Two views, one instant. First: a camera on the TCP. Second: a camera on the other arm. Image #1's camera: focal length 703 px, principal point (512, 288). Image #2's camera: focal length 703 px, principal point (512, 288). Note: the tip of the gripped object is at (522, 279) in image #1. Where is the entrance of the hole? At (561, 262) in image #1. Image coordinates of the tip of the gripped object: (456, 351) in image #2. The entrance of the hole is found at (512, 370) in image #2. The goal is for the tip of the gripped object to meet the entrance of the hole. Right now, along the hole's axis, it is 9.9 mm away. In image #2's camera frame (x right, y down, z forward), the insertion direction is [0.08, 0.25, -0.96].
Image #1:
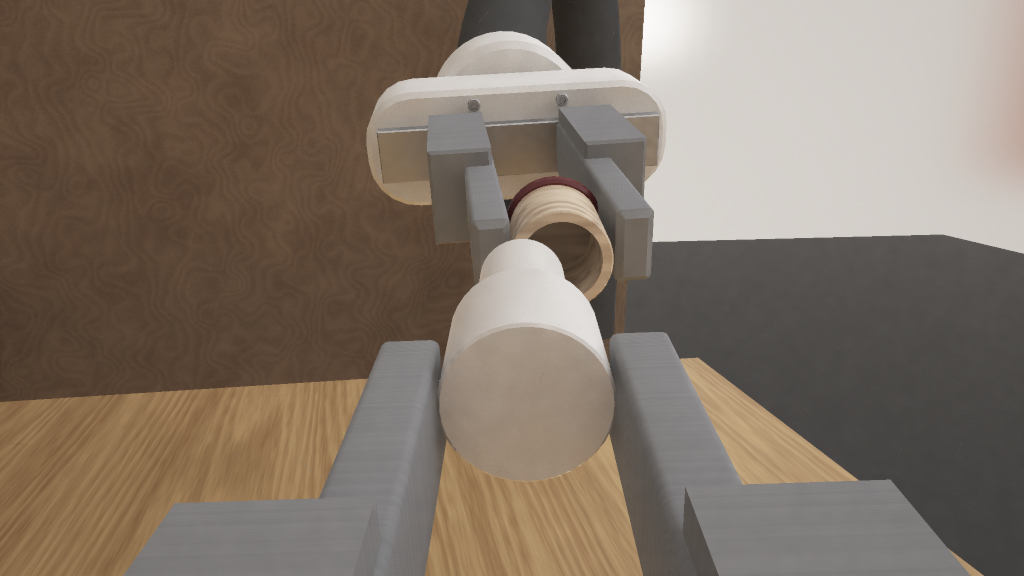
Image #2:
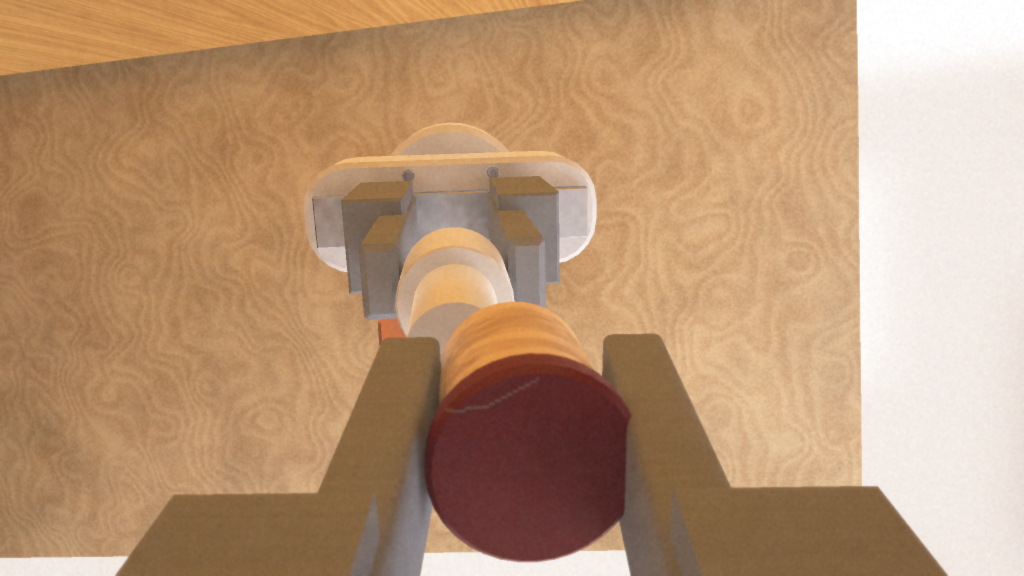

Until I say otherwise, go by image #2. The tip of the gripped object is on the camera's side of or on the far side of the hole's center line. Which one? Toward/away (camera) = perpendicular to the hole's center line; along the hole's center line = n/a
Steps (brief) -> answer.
Tip at (456, 351), hole at (512, 370)
Gap along the axis ≈ 9.9 mm
Pushed straight in, it lands at (456, 370)
Its miss has a component of 7.4 px towards the camera
Scale that way ≈ 5.22 px/mm
Offset = 7.4 / 5.22 = 1.4 mm
Answer: Camera's side
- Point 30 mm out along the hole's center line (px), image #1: (570, 307)
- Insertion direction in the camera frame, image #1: [0.00, -0.35, 0.94]
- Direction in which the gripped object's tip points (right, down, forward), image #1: [0.00, -0.35, 0.94]
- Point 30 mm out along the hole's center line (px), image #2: (500, 321)
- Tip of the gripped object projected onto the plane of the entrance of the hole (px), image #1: (521, 265)
